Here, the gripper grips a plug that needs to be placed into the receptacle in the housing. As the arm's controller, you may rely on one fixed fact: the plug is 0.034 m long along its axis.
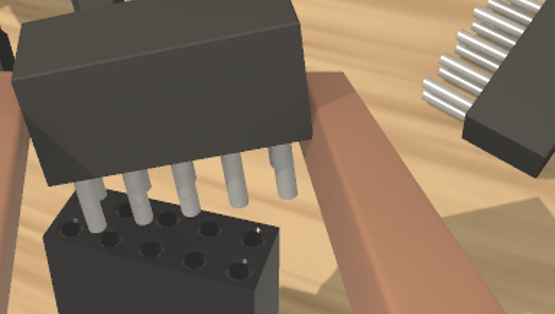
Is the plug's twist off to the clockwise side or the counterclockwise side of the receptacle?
counterclockwise
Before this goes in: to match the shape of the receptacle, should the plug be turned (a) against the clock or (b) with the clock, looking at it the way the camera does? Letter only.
b
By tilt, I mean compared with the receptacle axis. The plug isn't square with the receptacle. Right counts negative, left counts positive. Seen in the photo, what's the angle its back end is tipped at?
7°
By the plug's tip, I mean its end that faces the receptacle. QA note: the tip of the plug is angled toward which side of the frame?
Right
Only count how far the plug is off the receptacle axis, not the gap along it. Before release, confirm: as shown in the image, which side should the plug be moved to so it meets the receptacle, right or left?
Left
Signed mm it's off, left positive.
-5.8 mm
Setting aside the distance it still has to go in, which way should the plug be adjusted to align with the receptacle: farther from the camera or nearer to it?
Farther
